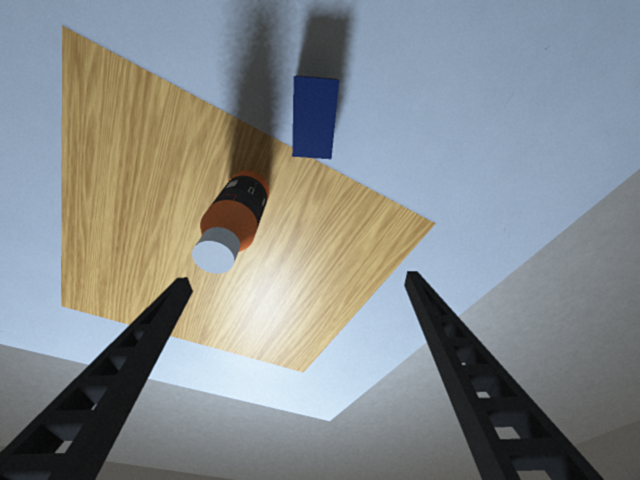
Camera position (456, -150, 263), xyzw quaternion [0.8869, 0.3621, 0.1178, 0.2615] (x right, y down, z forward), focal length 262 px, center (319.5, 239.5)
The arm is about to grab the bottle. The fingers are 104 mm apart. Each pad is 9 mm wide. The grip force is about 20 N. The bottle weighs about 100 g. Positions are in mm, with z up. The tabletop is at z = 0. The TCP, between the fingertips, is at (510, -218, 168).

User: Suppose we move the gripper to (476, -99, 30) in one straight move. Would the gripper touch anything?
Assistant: No

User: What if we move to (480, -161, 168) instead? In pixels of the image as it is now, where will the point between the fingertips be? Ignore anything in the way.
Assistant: (343, 151)

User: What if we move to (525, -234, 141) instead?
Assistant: (301, 278)

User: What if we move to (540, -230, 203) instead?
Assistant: (325, 387)

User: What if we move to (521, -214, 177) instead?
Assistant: (320, 301)

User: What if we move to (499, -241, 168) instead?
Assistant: (249, 295)

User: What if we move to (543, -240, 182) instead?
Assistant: (314, 354)

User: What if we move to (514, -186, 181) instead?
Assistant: (355, 265)

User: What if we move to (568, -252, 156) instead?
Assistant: (328, 342)
